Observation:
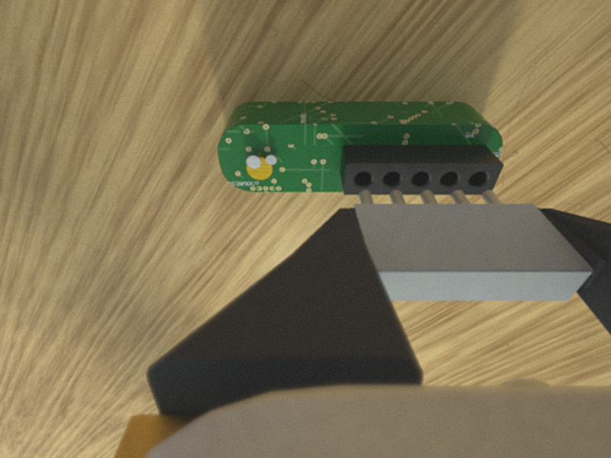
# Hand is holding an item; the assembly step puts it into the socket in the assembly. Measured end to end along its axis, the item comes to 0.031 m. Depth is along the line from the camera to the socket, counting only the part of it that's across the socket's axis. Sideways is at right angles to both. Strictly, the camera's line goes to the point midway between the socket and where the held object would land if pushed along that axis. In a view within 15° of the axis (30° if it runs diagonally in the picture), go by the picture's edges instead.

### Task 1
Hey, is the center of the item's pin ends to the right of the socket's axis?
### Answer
No
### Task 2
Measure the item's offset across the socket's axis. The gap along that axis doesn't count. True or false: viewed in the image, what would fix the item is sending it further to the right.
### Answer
True
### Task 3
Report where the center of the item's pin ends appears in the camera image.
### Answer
(426, 195)
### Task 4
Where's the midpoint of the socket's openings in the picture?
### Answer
(421, 179)
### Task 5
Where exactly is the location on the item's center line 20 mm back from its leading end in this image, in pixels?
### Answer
(453, 248)
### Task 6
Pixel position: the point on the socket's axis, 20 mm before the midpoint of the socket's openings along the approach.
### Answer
(445, 226)
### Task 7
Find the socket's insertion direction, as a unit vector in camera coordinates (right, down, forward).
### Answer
[0.00, -0.64, 0.77]
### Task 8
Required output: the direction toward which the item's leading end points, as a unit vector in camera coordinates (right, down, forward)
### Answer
[0.00, -0.64, 0.77]
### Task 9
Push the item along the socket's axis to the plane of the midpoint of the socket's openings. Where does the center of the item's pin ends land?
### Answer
(418, 180)
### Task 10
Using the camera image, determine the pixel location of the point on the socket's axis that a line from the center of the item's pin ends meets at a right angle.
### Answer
(428, 194)
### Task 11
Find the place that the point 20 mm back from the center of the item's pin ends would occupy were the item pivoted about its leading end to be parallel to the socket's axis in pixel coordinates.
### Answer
(453, 248)
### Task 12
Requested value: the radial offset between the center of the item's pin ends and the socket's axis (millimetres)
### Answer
0.7 mm
